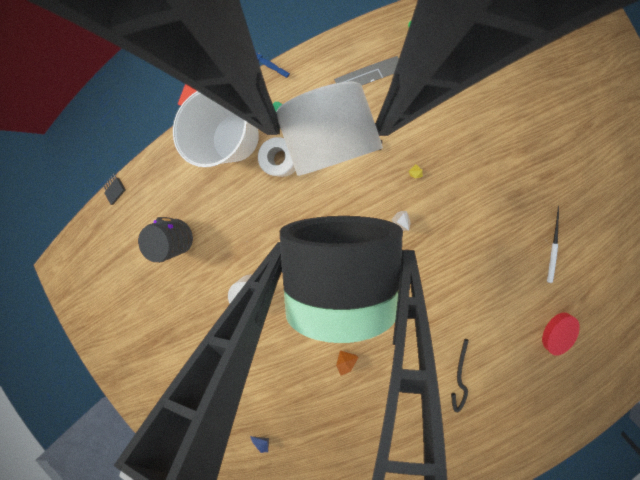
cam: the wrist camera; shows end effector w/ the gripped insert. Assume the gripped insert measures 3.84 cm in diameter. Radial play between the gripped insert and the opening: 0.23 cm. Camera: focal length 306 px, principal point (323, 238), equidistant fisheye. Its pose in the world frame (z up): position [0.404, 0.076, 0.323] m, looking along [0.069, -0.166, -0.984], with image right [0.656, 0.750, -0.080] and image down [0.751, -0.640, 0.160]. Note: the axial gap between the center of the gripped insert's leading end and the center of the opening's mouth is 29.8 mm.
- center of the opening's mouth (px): (340, 228)
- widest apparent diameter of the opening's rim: 96 px
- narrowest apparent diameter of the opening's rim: 24 px
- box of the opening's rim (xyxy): [292, 218, 389, 242]
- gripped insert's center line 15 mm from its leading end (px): (328, 128)
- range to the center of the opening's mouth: 13.7 cm
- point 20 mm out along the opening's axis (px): (340, 183)
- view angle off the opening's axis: 76 degrees
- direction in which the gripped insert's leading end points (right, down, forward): [0.32, 0.91, 0.25]
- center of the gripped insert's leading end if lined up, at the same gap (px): (339, 161)
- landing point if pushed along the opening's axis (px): (341, 228)

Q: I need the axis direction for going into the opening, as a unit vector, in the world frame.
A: [0.76, -0.64, -0.12]

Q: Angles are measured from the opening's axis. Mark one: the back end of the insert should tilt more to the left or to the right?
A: right
